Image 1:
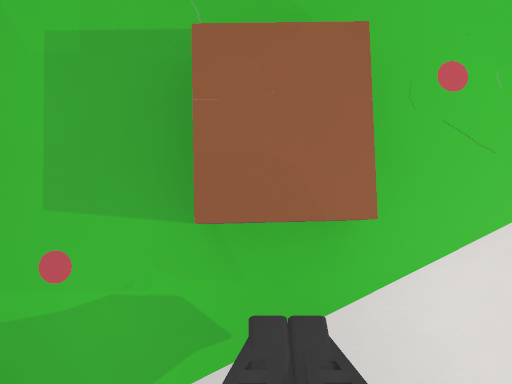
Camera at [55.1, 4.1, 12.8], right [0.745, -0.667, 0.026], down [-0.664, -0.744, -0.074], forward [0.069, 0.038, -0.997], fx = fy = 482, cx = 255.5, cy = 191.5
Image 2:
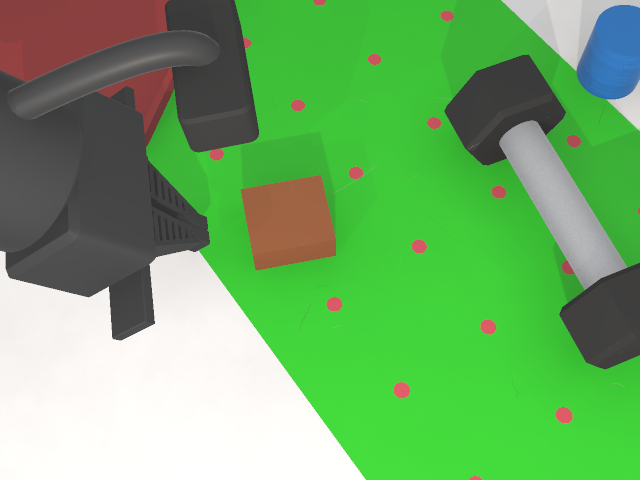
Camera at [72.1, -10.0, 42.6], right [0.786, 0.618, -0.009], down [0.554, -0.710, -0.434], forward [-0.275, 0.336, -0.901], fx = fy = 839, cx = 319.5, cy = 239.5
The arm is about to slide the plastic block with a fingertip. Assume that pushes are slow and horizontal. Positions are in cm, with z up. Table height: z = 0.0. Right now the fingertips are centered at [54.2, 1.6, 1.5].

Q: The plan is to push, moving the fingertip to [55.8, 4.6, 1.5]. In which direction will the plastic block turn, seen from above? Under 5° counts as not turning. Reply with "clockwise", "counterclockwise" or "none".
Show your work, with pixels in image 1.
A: The push goes from [286, 333] to [250, 190].
In image 1, it goes mostly up.
The center of mass is at [280, 129].
The push's line passes left of the center of mass.
Pushing up, left of the center of mass, turns it clockwise.
Answer: clockwise

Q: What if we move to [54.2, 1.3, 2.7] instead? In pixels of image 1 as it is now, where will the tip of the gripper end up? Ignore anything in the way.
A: [300, 356]

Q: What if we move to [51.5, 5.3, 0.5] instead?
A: [106, 287]
